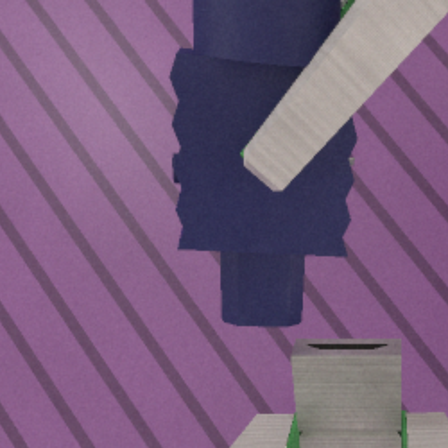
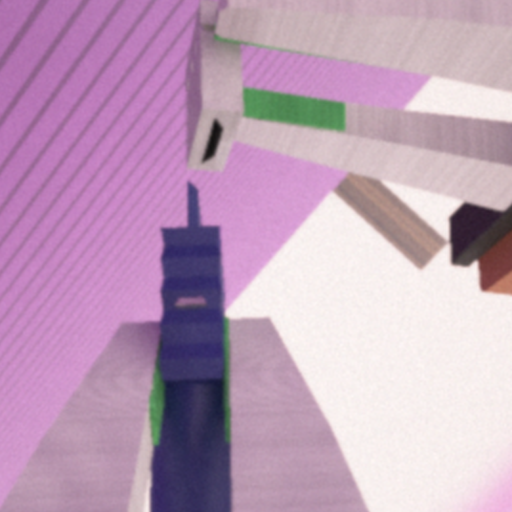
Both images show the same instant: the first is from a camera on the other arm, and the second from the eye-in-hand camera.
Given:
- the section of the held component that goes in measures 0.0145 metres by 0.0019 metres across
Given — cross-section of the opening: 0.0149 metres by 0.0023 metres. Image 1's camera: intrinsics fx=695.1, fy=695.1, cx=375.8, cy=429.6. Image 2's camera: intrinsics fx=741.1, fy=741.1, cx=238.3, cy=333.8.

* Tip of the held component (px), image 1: [262, 324]
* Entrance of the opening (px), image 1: [347, 346]
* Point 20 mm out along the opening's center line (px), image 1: [341, 237]
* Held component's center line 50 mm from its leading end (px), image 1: [267, 2]
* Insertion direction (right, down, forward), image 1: [0.02, 0.84, 0.54]
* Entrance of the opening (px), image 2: [213, 142]
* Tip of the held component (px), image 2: [194, 201]
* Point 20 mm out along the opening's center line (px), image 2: [215, 243]
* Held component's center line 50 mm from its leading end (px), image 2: [198, 446]
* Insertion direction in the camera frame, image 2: [-0.03, -0.95, 0.31]
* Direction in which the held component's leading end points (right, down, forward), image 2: [-0.04, -0.91, 0.42]
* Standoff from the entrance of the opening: 3.9 mm
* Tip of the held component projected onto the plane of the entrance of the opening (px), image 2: [194, 183]
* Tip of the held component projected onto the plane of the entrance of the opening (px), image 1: [264, 344]

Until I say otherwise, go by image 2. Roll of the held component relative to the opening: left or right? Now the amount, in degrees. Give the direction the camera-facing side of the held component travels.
Left, 12°

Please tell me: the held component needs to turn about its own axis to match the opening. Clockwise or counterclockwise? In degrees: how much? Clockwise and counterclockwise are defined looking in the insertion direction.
Clockwise, 12°

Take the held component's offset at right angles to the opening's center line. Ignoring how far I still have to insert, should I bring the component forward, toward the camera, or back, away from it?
I should bring it forward.

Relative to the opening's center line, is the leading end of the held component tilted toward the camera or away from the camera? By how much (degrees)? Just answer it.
Away, 7°

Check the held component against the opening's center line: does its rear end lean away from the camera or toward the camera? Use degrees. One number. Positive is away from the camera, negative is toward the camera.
-7
